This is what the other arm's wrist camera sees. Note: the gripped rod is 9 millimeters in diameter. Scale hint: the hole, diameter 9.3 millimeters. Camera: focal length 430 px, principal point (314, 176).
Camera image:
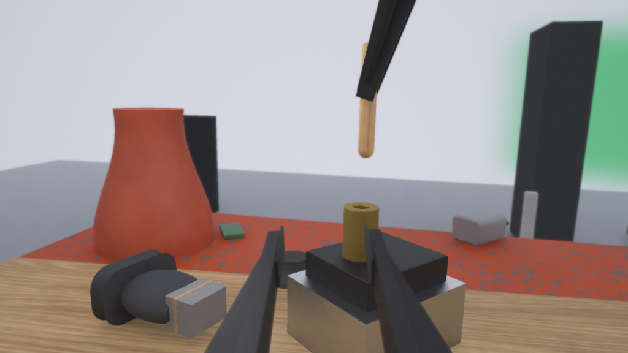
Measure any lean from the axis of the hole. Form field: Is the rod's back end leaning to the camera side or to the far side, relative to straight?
The back end leans 7° to the far side.
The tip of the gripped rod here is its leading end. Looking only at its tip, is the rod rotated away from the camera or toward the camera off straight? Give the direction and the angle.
Toward the camera, 7°
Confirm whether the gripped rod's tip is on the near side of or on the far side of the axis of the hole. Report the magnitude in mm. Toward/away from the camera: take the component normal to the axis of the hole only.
Hard to tell from this view: somewhere between 9.0 mm to the near side and 1.0 mm to the far side. I'd look again from closer, or from another side.
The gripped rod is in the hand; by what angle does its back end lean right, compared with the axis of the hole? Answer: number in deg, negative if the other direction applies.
0
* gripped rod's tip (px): (365, 158)
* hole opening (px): (361, 206)
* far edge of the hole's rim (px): (361, 204)
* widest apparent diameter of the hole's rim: 16 px
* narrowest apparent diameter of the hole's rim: 4 px
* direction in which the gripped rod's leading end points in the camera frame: [-0.04, 1.00, 0.07]
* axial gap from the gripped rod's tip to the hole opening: 28.8 mm
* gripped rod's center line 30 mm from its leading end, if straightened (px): (367, 103)
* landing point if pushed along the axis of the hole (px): (363, 208)
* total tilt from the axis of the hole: 7 deg
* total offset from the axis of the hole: 4.1 mm
